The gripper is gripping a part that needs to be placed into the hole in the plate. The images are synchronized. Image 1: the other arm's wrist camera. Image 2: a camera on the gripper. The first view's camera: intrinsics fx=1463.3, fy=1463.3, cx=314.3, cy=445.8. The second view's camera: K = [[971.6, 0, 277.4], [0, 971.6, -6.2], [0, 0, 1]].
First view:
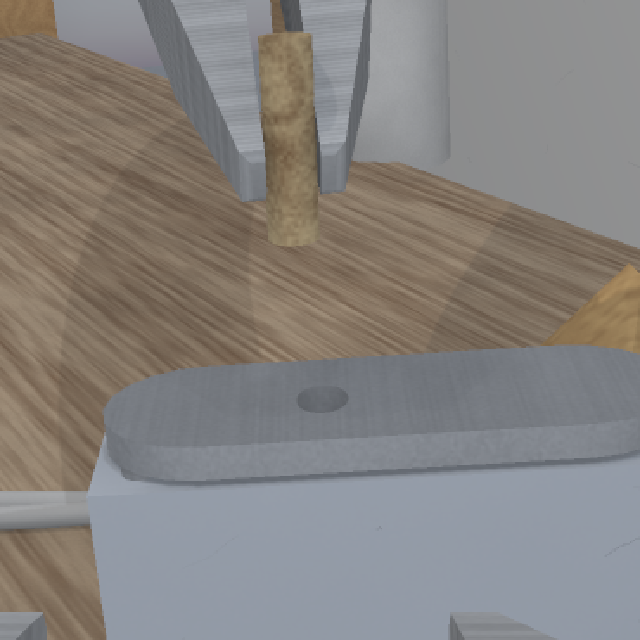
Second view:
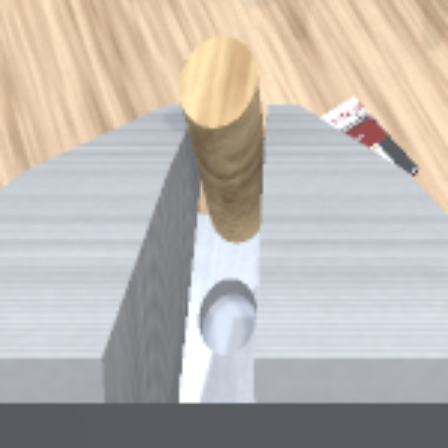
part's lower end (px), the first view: [293, 238]
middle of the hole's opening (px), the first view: [322, 399]
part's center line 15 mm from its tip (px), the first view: [288, 124]
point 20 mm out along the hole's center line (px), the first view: [314, 265]
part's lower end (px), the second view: [240, 202]
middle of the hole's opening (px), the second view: [227, 315]
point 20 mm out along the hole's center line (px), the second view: [217, 247]
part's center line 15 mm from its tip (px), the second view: [228, 139]
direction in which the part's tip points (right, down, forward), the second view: [0.04, 0.59, 0.81]
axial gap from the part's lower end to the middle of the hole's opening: 25.0 mm
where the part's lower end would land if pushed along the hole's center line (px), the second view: [249, 293]
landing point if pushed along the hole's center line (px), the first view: [305, 409]
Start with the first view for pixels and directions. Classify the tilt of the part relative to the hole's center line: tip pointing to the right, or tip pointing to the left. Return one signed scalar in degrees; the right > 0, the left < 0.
-1
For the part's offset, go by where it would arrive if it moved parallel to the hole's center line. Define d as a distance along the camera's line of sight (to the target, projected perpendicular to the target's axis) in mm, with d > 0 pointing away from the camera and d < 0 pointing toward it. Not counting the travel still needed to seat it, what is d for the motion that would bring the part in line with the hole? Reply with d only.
3.2
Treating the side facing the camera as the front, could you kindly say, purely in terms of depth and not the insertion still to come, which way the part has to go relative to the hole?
Toward the back
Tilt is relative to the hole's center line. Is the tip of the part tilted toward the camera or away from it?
toward
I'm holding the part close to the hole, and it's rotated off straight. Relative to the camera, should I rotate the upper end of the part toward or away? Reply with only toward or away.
toward
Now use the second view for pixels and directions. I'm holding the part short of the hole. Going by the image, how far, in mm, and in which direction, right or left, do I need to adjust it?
3.1 mm, left
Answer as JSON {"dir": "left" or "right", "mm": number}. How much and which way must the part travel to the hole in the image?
{"dir": "left", "mm": 3.1}
